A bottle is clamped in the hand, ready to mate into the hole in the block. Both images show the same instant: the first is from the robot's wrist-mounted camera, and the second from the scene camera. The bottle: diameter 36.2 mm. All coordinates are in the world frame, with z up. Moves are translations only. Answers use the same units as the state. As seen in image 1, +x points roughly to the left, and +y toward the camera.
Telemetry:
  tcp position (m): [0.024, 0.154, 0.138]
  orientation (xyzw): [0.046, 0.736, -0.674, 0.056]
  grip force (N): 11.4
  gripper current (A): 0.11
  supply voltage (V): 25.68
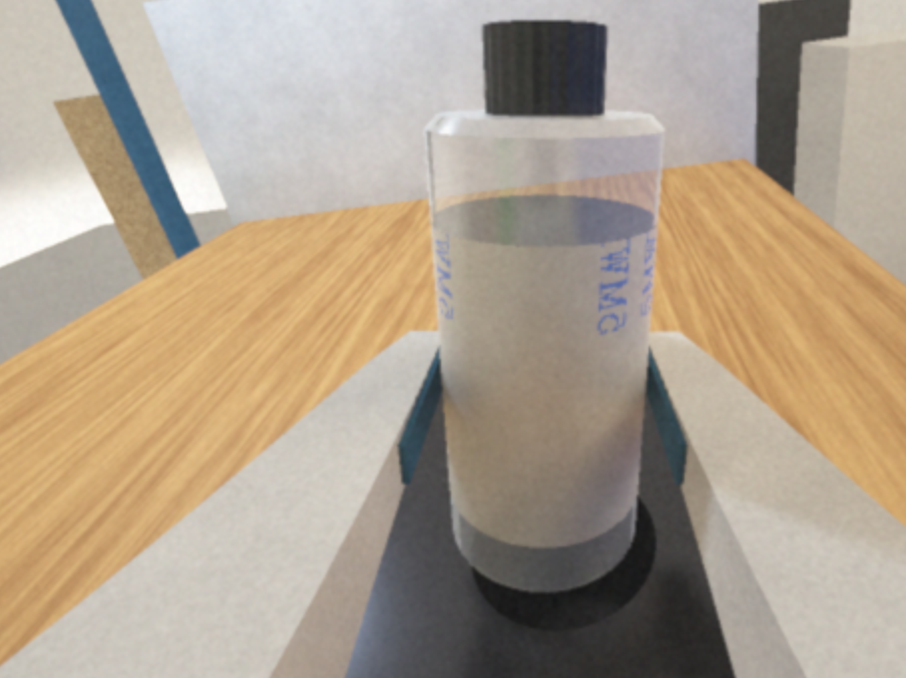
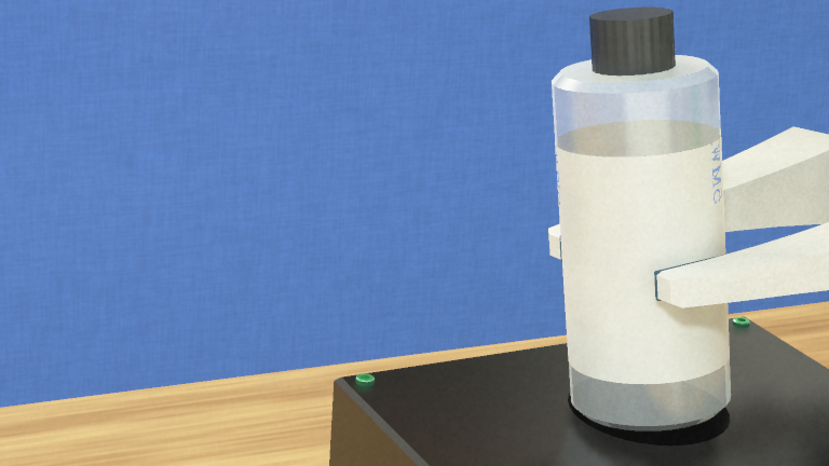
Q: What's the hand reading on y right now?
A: 0.154 m
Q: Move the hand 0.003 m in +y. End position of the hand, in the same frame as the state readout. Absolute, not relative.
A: [0.024, 0.157, 0.138]
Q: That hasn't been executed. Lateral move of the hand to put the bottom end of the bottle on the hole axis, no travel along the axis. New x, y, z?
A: [0.021, 0.156, 0.138]
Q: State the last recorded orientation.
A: [0.046, 0.736, -0.674, 0.056]
